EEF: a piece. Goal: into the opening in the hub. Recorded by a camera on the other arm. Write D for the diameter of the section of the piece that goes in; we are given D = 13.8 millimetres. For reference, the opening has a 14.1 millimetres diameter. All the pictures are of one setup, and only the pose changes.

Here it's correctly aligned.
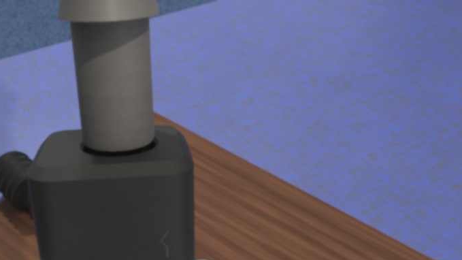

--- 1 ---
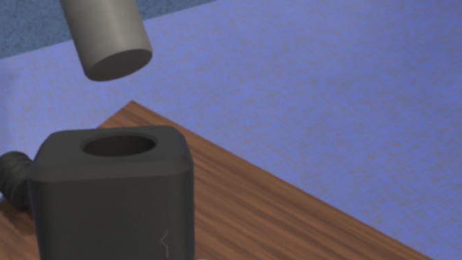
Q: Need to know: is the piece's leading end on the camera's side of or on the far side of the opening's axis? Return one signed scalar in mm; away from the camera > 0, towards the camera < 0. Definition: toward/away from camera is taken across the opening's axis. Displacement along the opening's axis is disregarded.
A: 4.3
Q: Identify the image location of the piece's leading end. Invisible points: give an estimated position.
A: [119, 66]

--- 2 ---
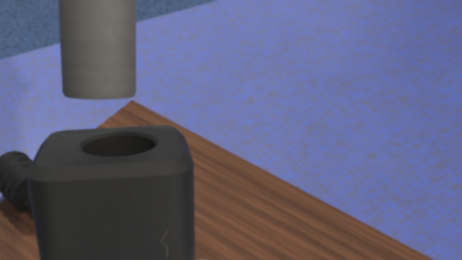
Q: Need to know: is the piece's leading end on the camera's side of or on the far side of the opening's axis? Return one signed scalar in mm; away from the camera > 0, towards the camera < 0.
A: 2.0
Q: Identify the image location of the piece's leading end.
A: [99, 95]

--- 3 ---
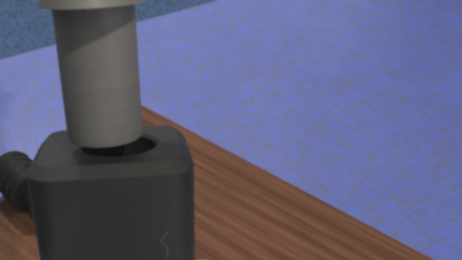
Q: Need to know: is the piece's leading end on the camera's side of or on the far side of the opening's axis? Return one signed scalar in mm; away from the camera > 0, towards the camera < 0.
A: -3.4
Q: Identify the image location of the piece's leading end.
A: [105, 136]

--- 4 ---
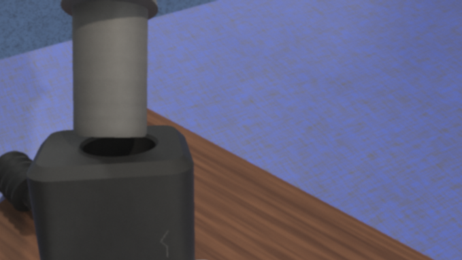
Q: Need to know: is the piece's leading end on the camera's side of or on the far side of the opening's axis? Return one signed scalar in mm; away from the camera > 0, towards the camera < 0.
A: -1.3
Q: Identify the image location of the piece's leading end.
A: [110, 136]

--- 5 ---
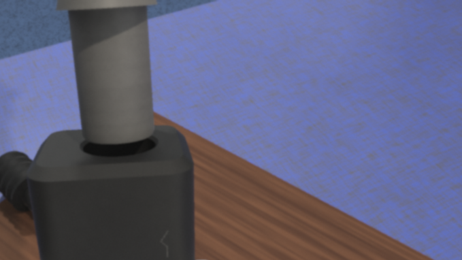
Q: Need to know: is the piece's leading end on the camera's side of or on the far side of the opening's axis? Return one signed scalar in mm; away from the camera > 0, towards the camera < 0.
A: -0.1
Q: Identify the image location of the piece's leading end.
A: [118, 134]

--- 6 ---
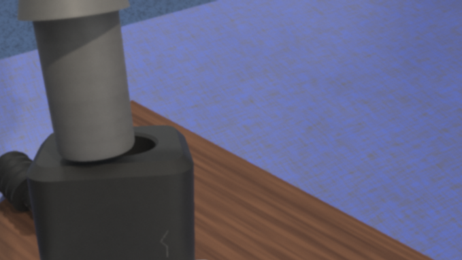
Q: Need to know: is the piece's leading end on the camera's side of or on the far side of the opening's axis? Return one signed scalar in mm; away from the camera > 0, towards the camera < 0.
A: -7.3
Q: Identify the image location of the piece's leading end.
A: [96, 148]

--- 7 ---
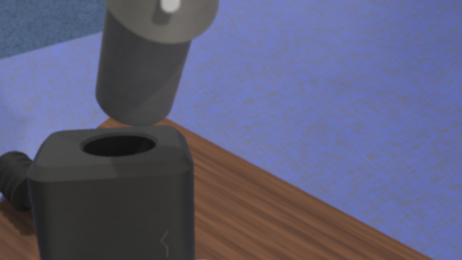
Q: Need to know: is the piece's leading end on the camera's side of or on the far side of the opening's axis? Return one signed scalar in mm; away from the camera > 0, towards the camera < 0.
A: -4.9
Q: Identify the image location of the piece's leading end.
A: [133, 99]
